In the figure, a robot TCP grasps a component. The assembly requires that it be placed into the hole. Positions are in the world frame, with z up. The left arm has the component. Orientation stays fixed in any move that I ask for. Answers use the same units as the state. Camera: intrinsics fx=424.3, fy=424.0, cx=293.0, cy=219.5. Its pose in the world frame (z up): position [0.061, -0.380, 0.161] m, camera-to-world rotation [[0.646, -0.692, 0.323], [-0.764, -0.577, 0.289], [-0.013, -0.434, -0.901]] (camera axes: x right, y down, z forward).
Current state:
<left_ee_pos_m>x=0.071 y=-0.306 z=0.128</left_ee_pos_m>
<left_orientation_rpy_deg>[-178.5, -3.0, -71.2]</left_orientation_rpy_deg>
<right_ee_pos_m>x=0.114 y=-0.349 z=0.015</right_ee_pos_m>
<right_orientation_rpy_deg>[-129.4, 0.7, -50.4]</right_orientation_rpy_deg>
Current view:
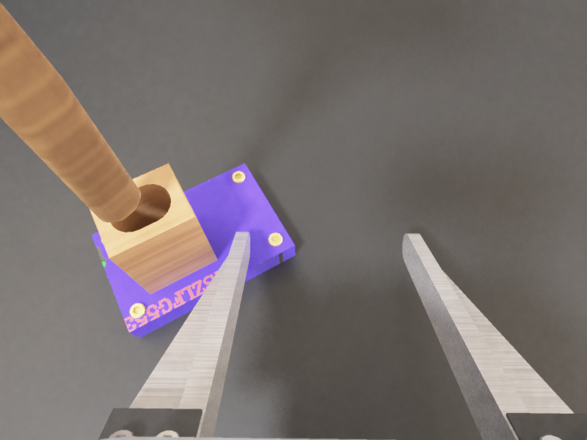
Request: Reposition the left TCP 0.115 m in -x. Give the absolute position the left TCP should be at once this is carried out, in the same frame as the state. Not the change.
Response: x=-0.044 y=-0.306 z=0.128
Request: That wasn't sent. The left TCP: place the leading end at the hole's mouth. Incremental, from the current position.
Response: x=0.004 y=-0.001 z=-0.003
